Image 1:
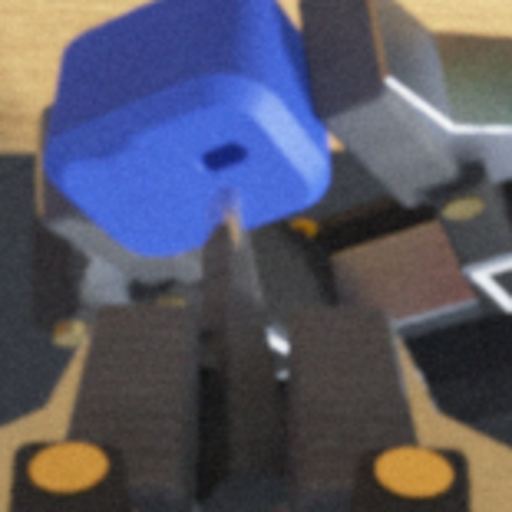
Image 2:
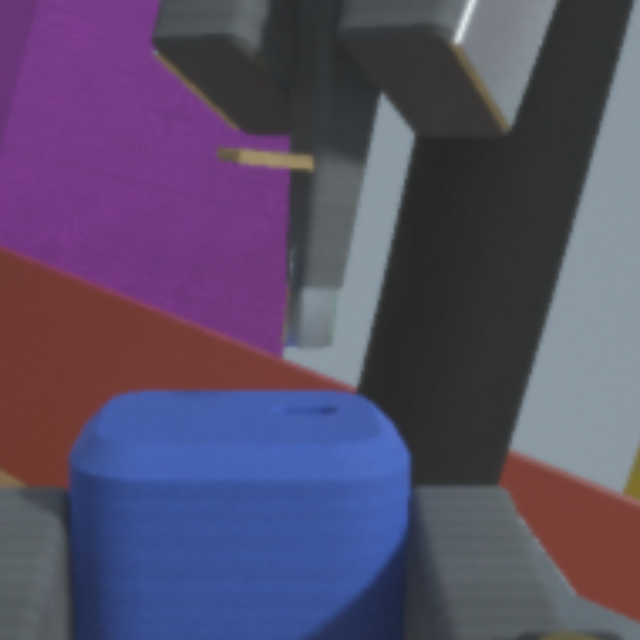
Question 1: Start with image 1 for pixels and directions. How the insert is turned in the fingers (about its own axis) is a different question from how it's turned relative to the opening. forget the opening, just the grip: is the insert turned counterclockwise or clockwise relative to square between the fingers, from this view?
clockwise
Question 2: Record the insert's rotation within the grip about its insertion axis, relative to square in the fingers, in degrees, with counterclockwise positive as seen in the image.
-28°
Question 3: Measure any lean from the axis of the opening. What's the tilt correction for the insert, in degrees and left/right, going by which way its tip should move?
5° right
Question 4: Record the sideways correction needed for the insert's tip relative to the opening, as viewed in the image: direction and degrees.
Right, 5°
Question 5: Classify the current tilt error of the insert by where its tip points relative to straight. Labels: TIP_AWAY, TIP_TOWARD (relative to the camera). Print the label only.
TIP_AWAY
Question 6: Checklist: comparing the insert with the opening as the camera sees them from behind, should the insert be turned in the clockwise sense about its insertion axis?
Yes
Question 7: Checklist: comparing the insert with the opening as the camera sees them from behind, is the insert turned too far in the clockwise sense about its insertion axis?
No
